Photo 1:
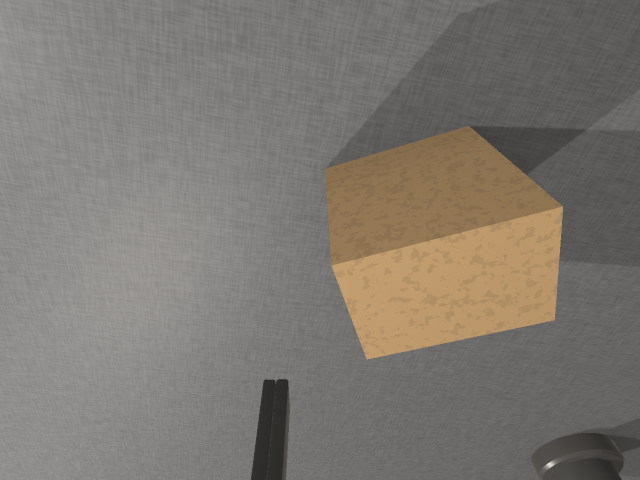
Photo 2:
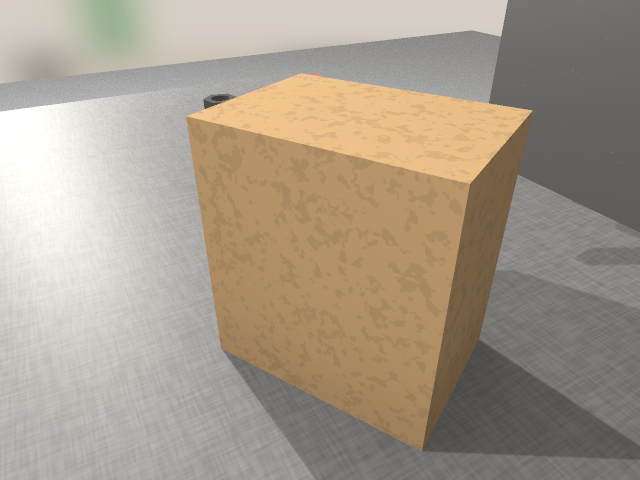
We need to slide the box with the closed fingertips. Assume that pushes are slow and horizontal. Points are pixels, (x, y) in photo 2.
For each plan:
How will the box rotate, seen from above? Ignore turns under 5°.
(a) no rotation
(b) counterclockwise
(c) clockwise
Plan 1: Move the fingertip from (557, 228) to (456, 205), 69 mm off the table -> a
